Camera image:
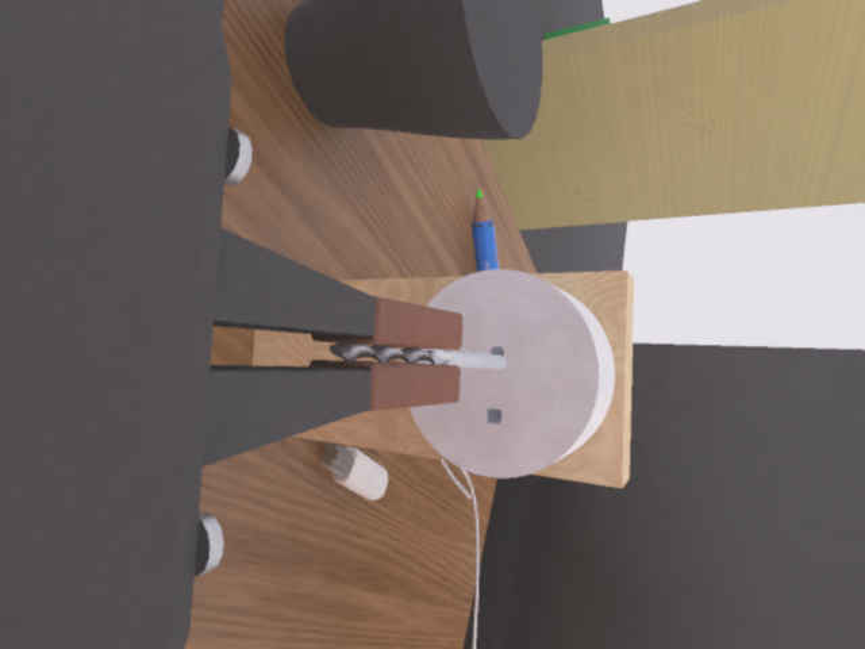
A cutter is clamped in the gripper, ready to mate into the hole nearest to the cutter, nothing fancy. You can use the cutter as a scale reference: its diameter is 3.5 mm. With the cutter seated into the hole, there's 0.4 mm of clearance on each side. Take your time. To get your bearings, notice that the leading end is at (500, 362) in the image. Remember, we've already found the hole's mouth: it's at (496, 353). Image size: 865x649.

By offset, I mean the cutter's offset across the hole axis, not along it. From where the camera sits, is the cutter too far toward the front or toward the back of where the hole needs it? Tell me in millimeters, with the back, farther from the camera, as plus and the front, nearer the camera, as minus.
-4 mm
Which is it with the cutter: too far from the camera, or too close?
Too close to the camera, 4 mm.
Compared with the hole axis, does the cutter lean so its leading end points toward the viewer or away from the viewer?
toward
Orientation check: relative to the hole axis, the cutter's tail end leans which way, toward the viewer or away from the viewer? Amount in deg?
away, 6°
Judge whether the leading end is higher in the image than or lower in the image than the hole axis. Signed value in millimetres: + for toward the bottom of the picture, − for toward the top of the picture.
2
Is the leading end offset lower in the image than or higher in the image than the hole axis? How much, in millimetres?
lower, 2 mm
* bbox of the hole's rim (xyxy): [489, 345, 504, 361]
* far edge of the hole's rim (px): (489, 353)
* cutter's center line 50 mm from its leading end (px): (374, 353)
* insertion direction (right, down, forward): [0.47, 0.08, 0.88]
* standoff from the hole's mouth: 7 mm
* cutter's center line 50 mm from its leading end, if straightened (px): (396, 357)
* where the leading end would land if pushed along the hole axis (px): (510, 362)
